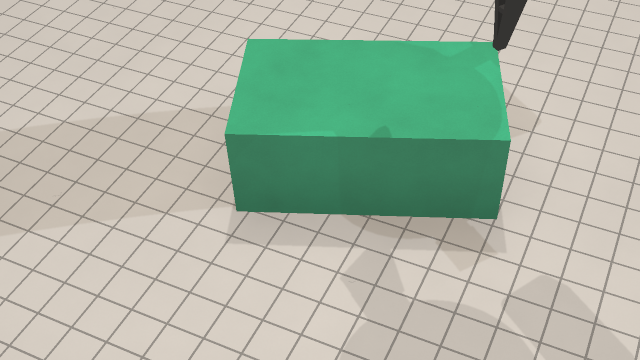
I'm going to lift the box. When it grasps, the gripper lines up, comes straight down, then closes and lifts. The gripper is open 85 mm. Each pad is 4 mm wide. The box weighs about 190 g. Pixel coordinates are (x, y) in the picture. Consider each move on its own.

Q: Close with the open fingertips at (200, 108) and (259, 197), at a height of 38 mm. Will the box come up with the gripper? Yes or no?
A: No

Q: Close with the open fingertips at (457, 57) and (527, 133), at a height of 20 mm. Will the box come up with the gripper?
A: No
